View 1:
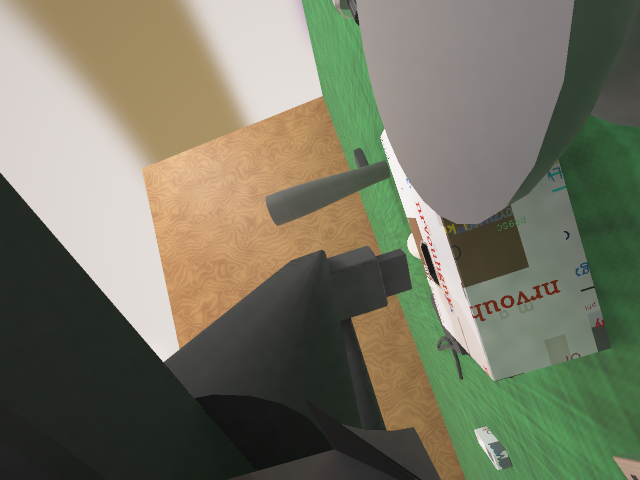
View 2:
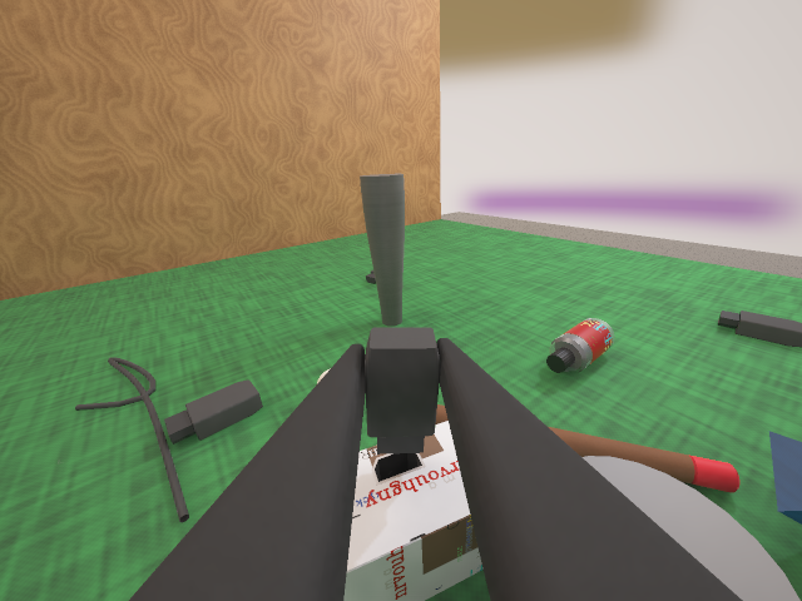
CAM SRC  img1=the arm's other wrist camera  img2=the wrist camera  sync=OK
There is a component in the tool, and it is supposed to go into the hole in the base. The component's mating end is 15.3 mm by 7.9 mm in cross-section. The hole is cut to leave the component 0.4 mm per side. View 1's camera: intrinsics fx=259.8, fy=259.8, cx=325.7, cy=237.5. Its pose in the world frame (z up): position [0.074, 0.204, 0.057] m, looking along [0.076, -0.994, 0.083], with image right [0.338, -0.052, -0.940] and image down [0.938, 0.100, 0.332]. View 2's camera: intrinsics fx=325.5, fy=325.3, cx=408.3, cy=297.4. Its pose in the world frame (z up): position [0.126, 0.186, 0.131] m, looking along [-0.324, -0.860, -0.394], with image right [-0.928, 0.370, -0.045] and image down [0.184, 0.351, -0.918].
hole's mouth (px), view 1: [429, 263]
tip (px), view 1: [404, 266]
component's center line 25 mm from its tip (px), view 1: [341, 286]
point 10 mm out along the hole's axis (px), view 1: [403, 271]
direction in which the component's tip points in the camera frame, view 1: [0.95, -0.30, 0.01]
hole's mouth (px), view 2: [396, 463]
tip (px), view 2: [400, 443]
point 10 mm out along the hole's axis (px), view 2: [395, 442]
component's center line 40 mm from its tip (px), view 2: [402, 348]
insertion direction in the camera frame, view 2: [0.04, 0.92, 0.39]
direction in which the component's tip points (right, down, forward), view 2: [-0.03, 0.89, 0.46]
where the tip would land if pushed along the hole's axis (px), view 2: [401, 462]
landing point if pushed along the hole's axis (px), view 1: [428, 259]
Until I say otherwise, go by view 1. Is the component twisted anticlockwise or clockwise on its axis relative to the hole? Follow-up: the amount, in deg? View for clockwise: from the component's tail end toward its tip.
clockwise, 18.4°
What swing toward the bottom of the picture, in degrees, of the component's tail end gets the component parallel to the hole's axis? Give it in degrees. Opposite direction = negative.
0.9
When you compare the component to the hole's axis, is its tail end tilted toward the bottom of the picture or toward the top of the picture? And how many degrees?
up, 0.9°
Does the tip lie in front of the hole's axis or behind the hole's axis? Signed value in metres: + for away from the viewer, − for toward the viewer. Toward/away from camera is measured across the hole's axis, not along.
-0.001
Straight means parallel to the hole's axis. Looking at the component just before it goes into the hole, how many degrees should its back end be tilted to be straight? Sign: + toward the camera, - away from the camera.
-5.8°
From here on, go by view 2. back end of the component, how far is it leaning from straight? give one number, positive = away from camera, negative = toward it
-4.4°
